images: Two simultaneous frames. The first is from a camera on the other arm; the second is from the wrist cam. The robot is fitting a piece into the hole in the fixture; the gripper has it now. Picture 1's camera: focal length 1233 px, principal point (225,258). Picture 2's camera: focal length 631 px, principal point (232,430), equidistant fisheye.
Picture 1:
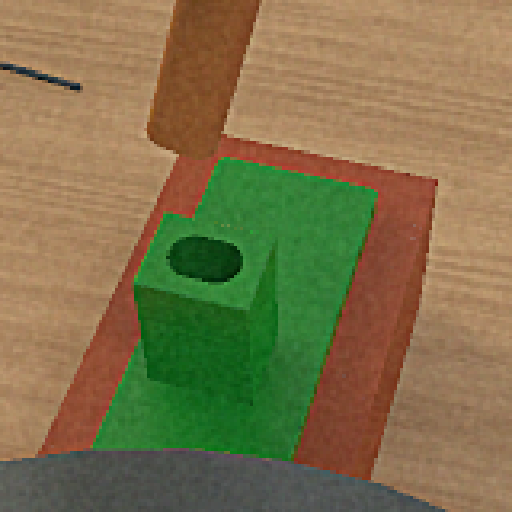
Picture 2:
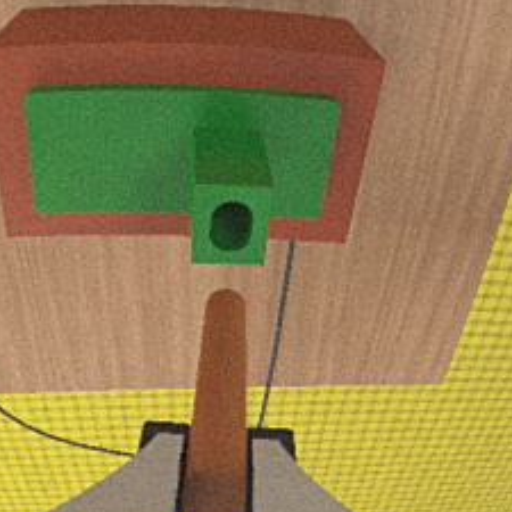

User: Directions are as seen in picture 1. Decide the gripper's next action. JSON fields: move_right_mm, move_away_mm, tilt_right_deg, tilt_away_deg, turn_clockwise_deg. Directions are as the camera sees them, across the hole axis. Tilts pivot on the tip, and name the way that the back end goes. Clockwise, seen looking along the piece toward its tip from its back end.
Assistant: {"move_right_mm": 2.5, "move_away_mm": -4.8, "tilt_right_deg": -14, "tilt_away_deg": 0, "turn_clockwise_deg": 1}
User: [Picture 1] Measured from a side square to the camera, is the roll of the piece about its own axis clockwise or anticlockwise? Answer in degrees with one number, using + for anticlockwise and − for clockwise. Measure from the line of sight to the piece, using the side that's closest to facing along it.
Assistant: -8
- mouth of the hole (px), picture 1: (205,259)
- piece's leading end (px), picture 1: (182,136)
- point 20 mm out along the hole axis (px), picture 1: (200,203)
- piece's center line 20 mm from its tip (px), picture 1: (200,68)
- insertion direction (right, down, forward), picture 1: [0.04, 0.61, 0.79]
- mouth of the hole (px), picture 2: (231,227)
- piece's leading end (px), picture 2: (225,316)
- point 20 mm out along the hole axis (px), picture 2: (235,265)
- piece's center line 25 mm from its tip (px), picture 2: (222,367)
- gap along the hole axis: 36.9 mm
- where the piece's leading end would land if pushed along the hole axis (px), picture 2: (218,238)
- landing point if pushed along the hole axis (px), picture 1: (193,244)
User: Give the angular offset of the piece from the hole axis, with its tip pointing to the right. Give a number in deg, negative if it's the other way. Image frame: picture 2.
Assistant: 3
